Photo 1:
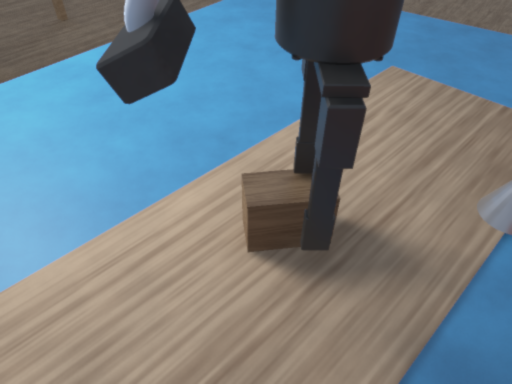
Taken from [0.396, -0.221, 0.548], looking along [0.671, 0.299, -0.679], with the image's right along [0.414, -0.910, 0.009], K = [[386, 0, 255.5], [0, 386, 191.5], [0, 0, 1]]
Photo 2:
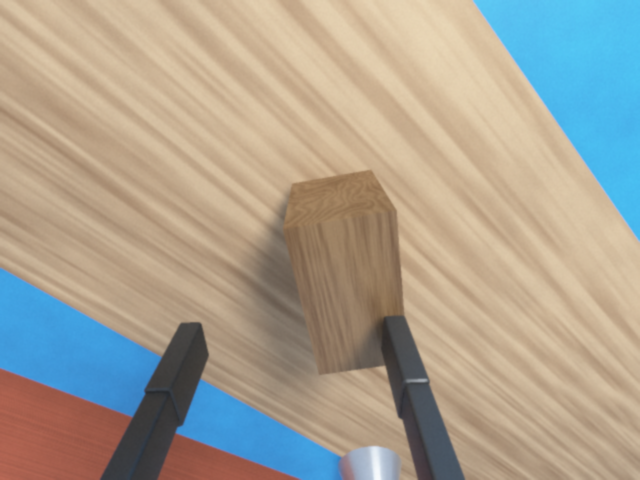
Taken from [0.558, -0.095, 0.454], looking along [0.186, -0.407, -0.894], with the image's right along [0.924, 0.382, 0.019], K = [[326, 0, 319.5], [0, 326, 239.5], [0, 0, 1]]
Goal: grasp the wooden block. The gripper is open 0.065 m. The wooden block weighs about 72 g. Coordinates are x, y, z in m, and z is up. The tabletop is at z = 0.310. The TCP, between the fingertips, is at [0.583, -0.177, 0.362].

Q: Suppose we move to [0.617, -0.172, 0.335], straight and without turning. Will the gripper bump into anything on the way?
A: Yes.

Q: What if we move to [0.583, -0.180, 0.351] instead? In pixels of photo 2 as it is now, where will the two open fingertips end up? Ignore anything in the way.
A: [211, 325] and [373, 320]

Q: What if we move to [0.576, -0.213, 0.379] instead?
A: [149, 437] and [327, 431]

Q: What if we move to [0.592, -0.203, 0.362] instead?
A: [213, 390] and [372, 384]

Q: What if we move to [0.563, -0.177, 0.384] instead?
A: [115, 374] and [335, 366]

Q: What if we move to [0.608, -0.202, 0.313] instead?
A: [265, 320] and [384, 316]

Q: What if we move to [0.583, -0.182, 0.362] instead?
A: [202, 349] and [375, 343]
